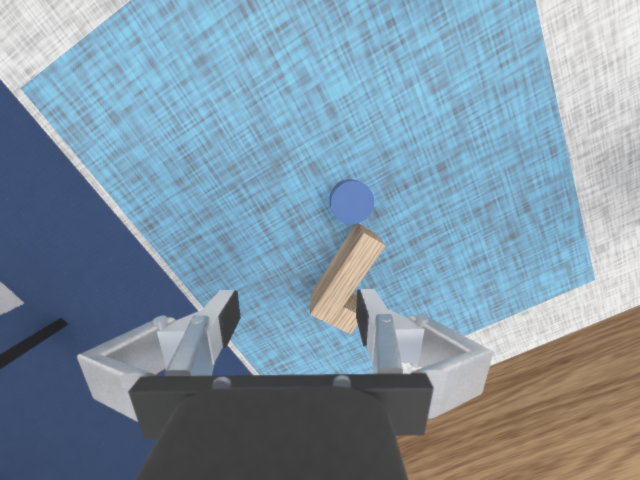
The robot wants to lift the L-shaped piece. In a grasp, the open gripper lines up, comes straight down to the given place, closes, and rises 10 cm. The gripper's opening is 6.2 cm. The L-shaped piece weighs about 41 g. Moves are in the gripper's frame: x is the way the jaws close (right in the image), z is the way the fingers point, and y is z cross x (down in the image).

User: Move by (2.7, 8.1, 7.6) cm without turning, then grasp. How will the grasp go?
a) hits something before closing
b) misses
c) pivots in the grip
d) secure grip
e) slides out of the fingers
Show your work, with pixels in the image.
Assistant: Open fingertips: (301, 333) and (367, 332)
Their height above the table: 1.6 cm
Way in: clear.
Between the pads: nothing. They close 0.5 cm to the side of it.
Answer: b

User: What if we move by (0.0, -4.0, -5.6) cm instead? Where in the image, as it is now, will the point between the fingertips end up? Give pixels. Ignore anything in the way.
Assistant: (278, 292)

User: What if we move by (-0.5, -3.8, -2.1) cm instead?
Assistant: (278, 250)
